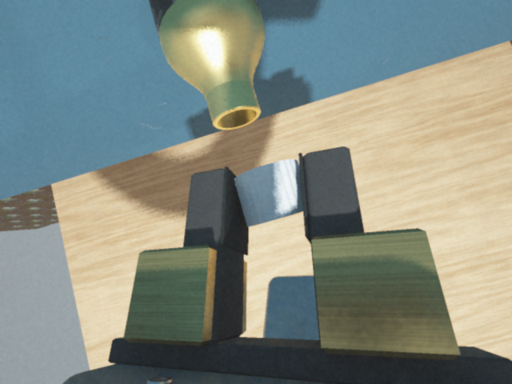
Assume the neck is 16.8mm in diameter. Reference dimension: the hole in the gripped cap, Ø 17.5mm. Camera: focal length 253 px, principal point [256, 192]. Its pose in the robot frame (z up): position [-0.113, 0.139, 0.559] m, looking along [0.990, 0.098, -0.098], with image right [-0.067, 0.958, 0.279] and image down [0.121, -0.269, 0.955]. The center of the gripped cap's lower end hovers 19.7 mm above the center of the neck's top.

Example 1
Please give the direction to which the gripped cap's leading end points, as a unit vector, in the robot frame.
[0.00, 0.00, -1.00]
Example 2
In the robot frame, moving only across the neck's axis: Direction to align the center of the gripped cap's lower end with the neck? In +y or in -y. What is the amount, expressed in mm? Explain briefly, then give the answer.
Move right ≈ -4.3 mm, along [-0.13, 0.99, 0.00]
Move away from the camera ≈ -0.7 mm, along [0.99, 0.13, 0.00]
y: -4.3 × 0.99 + -0.7 × 0.13 = -4.3 mm
So: 4.3 mm -y
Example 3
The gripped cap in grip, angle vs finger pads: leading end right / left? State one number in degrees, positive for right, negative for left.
-9
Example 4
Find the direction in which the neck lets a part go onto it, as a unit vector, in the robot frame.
[0.00, 0.00, -1.00]
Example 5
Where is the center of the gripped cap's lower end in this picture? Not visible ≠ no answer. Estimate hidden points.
[265, 170]
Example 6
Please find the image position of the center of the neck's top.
[237, 119]
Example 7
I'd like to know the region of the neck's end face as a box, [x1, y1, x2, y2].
[213, 106, 260, 130]
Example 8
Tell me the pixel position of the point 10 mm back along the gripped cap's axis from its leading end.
[274, 199]
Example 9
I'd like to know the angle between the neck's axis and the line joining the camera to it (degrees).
68
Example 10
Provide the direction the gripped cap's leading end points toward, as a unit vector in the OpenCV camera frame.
[-0.28, -0.96, 0.10]
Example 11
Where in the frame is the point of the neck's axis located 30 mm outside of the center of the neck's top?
[262, 204]
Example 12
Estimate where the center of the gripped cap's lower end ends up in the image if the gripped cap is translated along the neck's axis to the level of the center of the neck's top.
[249, 116]
